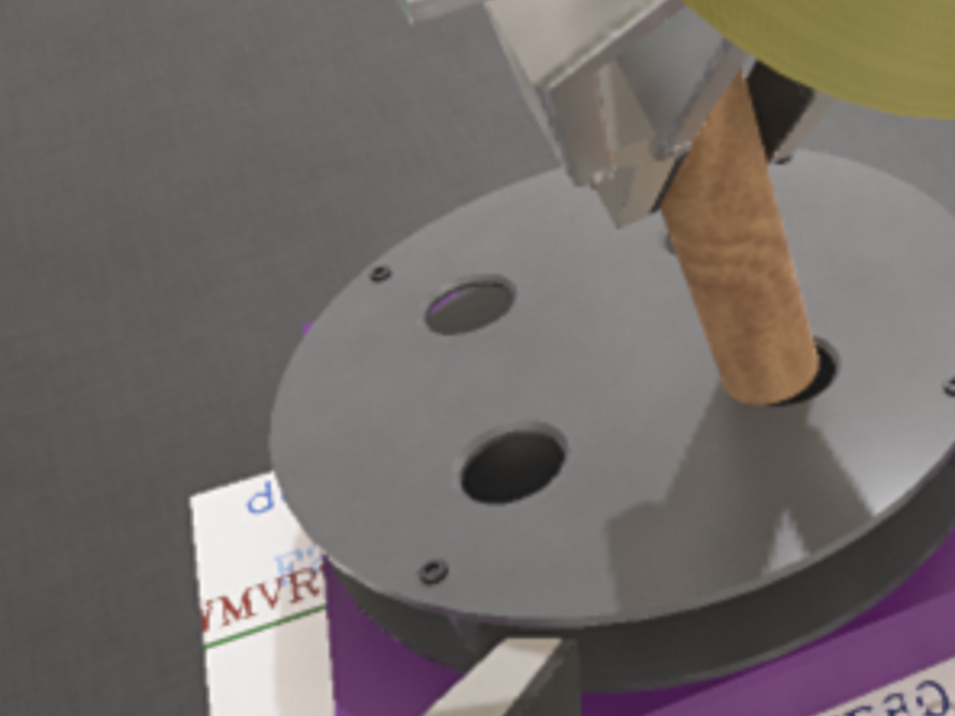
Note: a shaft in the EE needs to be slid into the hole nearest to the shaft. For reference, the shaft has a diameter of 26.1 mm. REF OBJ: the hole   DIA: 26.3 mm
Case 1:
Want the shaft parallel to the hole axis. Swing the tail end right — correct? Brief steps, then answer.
Tip at (770, 369)
50 mm back along its center line: (720, 210)
If it were straight, that would be at (736, 204)
The difference has a component of 16.7 px left
At about 4.36 px/mm, that's 16.7 / 4.36 = 3.8 mm
Its tail end leans asin(3.8 / 50) = 4° that way, so its tip points right
So: yes
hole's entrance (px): (785, 368)
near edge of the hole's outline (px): (792, 400)
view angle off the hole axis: 50°
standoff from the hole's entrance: 1.2 mm
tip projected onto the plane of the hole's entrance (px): (770, 372)
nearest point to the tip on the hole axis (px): (785, 364)
